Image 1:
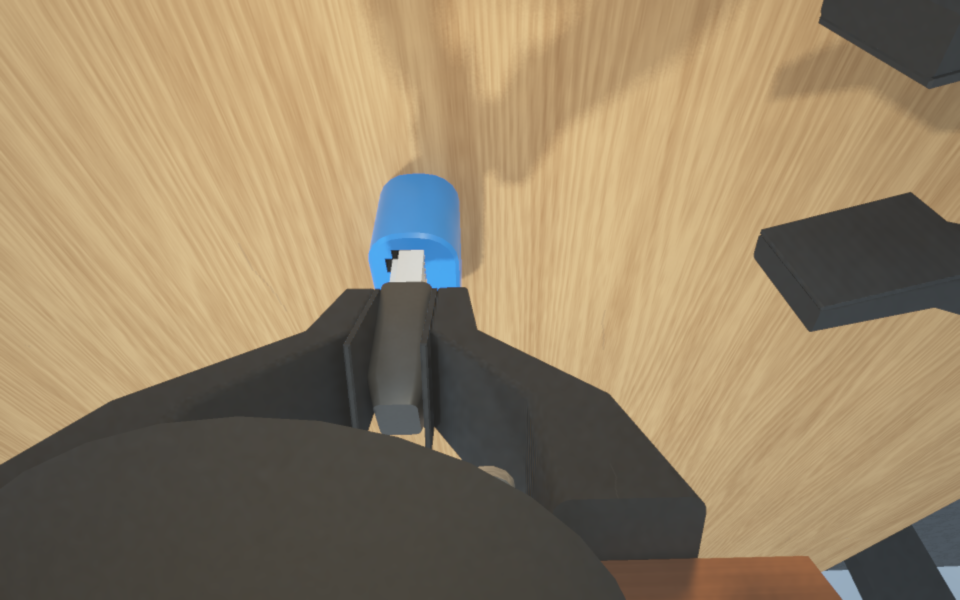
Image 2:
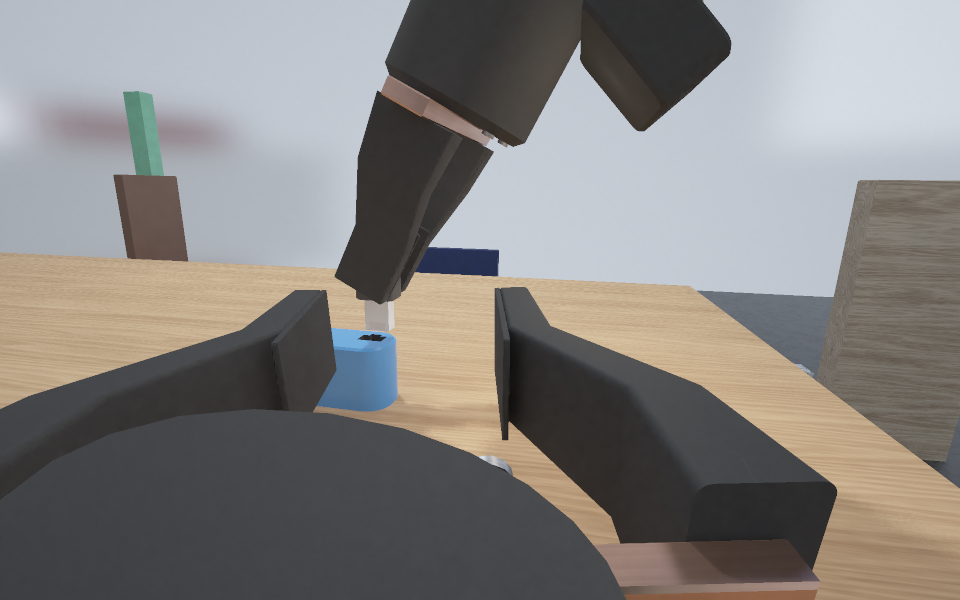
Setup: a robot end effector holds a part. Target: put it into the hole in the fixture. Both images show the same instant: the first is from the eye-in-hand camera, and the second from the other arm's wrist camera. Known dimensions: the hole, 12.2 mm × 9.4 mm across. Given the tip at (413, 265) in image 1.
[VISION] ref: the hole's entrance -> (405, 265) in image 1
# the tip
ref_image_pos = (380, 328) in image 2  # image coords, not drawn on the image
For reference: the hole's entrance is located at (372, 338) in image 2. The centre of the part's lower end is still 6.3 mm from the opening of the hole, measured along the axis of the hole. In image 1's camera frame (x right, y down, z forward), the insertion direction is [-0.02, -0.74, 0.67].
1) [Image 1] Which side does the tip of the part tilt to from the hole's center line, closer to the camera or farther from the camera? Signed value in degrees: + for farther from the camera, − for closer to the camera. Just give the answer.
0

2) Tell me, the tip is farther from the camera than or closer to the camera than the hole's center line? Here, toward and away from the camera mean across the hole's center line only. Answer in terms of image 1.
Closer

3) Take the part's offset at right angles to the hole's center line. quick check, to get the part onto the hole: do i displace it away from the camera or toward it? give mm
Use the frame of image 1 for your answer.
away from the camera, 6.5 mm

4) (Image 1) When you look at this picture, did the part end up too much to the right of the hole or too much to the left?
right

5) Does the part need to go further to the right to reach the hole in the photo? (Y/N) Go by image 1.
N
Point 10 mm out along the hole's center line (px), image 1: (402, 289)
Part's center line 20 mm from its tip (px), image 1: (408, 319)
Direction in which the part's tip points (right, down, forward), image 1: [-0.02, -0.74, 0.67]
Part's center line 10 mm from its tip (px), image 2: (379, 308)
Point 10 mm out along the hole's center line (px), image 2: (371, 318)
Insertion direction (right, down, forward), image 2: [-0.02, 0.97, 0.24]
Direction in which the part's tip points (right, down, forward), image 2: [-0.02, 0.97, 0.24]
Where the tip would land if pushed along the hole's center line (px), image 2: (380, 341)
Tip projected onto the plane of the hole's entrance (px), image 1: (415, 250)
